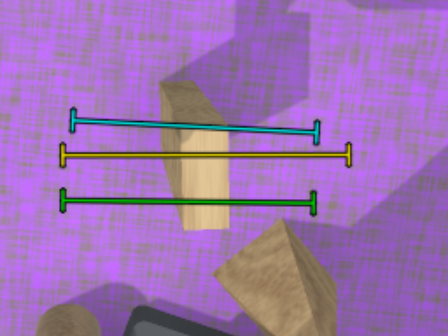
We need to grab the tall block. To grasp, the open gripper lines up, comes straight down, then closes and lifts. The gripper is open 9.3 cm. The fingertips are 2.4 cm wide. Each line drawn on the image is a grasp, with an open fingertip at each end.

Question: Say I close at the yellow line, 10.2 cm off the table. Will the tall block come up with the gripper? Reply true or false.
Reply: false
